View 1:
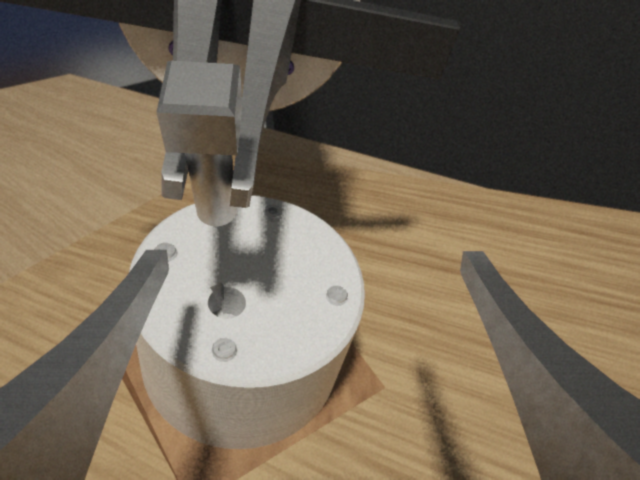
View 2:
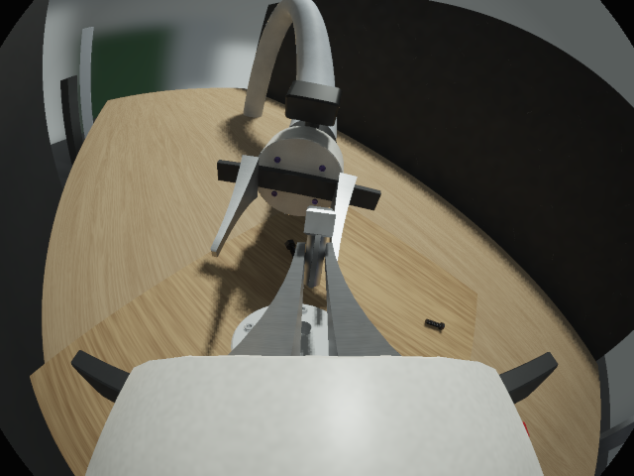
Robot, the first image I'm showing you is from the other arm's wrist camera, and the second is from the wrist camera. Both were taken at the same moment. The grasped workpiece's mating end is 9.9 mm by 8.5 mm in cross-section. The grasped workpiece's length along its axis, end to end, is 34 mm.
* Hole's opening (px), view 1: (226, 302)
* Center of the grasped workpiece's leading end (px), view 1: (216, 209)
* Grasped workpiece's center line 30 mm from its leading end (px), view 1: (202, 103)
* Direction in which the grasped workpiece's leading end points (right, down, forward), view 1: [-0.08, 0.54, 0.84]
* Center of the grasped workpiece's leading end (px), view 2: (310, 282)
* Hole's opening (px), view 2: (302, 327)
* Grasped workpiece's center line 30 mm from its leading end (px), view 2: (319, 218)
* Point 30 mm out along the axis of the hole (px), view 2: (303, 281)
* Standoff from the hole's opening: 31 mm
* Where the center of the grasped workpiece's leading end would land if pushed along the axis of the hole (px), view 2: (308, 330)
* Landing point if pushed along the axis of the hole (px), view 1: (214, 294)

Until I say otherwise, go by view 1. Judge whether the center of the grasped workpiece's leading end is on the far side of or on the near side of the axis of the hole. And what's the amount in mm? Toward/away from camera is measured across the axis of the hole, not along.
Far side, 2 mm

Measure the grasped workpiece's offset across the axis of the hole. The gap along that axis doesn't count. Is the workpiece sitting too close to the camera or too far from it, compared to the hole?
Too far

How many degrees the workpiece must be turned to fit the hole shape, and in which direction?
33° counterclockwise

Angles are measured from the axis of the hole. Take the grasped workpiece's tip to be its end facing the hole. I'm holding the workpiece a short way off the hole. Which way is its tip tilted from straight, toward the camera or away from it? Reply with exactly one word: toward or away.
away

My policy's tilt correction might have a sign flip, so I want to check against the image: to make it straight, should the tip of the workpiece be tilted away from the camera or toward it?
The tip should be tilted toward the camera.

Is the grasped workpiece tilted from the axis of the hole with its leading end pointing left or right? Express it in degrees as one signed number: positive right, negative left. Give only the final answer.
5

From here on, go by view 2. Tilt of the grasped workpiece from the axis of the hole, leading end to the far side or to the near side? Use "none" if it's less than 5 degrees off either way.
Near side

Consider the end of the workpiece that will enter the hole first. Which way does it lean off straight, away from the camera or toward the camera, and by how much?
Toward the camera, 8°
